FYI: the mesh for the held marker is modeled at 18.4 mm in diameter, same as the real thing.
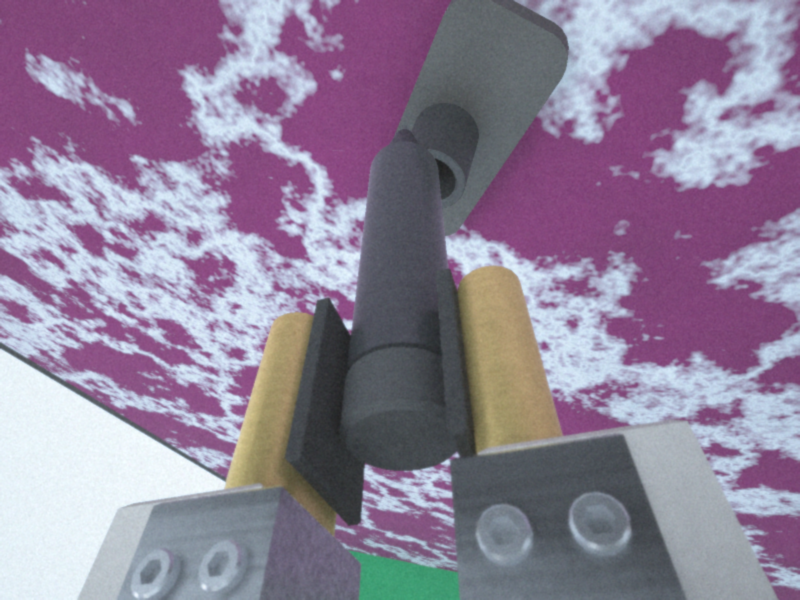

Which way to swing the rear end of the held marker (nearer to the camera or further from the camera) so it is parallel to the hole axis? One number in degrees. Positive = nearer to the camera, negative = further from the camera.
-14
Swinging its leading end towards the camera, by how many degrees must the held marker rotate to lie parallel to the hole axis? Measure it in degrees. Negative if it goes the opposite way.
+14
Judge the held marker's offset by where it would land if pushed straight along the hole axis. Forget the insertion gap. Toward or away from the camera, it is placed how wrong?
Too much toward the camera
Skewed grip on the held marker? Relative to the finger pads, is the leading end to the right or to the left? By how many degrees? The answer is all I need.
0°
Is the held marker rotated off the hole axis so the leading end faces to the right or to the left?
Left
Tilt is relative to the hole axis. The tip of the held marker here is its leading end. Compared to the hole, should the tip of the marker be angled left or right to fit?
Right.
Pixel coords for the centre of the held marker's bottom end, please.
(404, 127)
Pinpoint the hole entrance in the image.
(429, 181)
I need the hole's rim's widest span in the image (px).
53 px
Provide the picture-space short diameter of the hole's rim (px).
42 px
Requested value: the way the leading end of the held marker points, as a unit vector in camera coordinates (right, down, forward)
[0.01, -0.67, 0.74]
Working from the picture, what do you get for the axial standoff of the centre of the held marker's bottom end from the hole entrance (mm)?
3.1 mm
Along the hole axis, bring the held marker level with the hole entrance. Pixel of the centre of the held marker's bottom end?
(406, 122)
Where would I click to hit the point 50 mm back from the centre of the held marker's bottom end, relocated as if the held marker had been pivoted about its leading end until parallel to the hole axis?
(355, 234)
